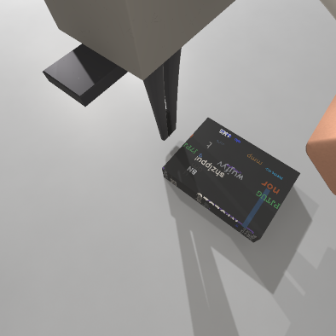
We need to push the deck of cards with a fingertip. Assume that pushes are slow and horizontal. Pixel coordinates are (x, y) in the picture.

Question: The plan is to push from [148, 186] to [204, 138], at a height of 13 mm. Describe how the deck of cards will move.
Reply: It slides, and turns clockwise by about 45° (seen from above).
